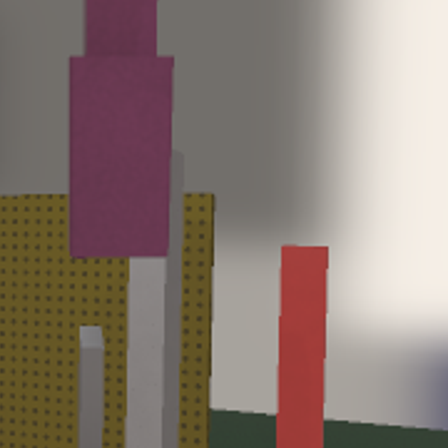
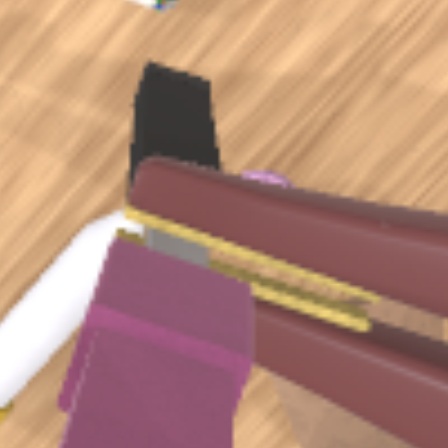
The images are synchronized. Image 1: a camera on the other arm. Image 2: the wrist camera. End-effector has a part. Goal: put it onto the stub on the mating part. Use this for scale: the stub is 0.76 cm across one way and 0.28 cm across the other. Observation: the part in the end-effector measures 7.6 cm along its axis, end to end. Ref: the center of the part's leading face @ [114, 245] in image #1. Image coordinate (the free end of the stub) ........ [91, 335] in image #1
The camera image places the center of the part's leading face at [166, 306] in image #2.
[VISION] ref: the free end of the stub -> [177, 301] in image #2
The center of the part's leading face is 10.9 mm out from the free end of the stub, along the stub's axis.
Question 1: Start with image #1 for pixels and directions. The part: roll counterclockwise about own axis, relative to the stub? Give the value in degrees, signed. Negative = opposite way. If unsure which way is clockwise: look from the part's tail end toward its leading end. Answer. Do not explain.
0.0
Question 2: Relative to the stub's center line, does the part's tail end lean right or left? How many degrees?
left, 0.3°
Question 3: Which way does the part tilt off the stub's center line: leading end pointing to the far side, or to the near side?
near side
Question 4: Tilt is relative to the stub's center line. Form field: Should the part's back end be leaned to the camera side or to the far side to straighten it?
The back end should be leaned 3.5° to the camera side.
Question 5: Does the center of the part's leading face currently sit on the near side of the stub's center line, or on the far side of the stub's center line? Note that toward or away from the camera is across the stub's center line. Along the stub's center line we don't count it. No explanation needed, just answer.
far side
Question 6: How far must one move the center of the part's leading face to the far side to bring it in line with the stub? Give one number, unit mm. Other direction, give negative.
-3
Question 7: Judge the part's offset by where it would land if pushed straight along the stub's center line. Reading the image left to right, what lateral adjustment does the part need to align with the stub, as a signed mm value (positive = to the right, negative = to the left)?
-3 mm
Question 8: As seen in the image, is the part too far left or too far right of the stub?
Too far right
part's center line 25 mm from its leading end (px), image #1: [117, 35]
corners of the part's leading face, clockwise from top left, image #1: [67, 235], [153, 234], [169, 258], [69, 258]
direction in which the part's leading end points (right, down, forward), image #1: [0.00, 0.98, 0.21]
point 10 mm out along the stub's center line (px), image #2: [178, 332]
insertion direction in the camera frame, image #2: [0.07, -0.24, 0.97]
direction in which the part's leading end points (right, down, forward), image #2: [0.13, -0.22, 0.97]
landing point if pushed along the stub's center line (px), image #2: [166, 273]
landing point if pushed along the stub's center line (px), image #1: [113, 329]
